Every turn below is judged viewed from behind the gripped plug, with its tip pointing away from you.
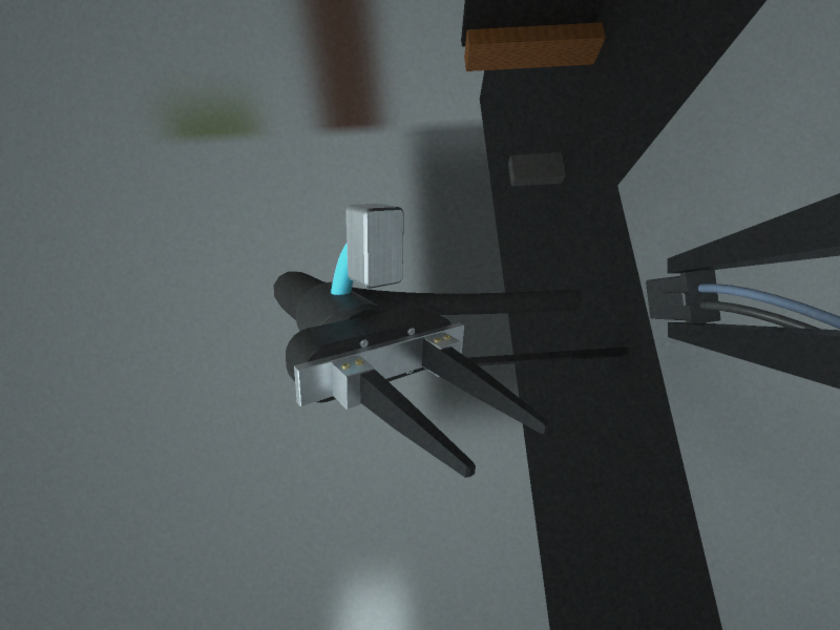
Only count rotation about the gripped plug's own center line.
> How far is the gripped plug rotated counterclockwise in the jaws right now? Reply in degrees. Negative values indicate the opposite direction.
7
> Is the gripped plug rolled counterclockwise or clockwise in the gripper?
counterclockwise
